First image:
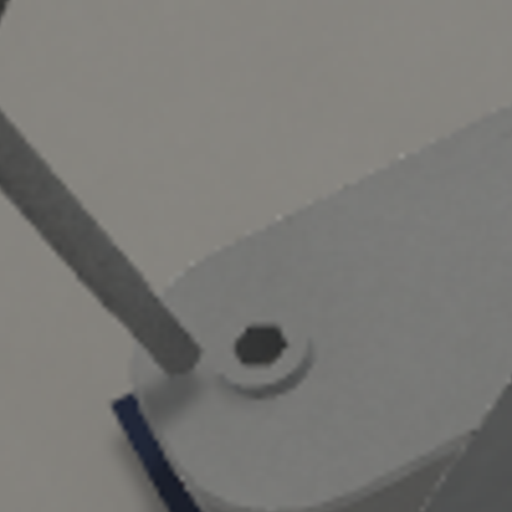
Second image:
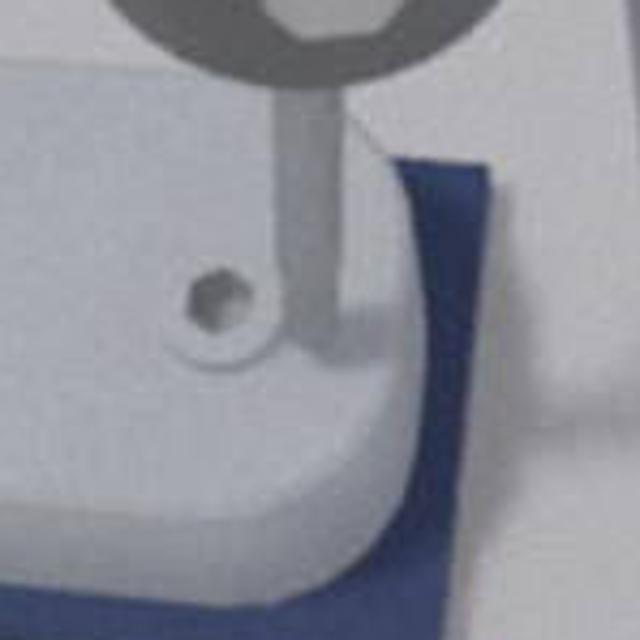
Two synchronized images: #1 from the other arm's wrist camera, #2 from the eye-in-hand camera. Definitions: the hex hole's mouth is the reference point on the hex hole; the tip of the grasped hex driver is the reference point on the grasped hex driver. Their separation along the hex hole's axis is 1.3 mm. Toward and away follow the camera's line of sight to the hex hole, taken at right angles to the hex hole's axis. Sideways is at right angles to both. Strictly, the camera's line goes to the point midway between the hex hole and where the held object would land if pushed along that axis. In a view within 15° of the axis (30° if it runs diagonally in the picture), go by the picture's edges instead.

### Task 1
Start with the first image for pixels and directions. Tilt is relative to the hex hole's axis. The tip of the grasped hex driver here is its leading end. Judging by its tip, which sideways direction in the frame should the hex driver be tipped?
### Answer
Left
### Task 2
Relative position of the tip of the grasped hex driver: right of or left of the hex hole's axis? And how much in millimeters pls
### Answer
left, 6 mm
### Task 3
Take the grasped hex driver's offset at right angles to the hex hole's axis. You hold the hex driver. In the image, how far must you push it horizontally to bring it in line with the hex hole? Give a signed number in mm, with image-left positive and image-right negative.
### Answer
-6 mm
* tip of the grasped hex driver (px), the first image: (181, 357)
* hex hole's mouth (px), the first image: (260, 346)
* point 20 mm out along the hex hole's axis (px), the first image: (176, 208)
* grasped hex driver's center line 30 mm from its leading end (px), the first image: (9, 160)
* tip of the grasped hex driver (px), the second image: (310, 326)
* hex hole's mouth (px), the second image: (220, 301)
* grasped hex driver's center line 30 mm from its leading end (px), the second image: (307, 95)
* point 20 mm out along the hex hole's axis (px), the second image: (177, 151)
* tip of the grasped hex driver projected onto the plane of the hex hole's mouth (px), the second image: (312, 334)
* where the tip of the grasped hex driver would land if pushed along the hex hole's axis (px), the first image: (186, 365)
